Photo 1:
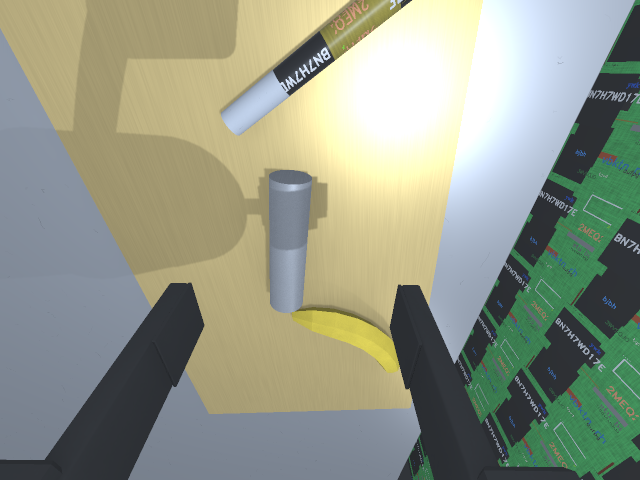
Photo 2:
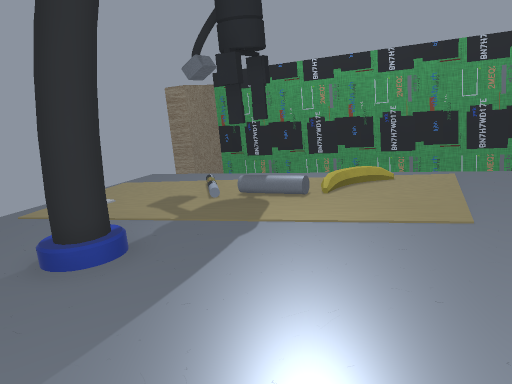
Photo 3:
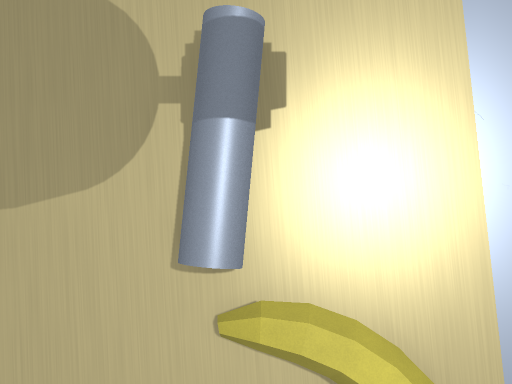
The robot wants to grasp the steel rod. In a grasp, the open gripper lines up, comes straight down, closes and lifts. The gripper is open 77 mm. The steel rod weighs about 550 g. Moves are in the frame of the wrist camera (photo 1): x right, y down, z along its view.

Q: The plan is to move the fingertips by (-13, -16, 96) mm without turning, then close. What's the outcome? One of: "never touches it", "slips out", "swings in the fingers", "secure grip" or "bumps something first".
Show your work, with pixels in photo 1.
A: Open fingertips: (237, 253) and (341, 254)
Their height above the table: 22 mm
Way in: clear.
The fingers overlap it by 6 mm from their tips.
They meet a corner or a slope.
That's too steep for friction to hold.
Answer: slips out

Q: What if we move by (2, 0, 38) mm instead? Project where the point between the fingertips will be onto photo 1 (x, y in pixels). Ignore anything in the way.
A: (304, 288)

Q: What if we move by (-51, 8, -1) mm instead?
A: (164, 325)
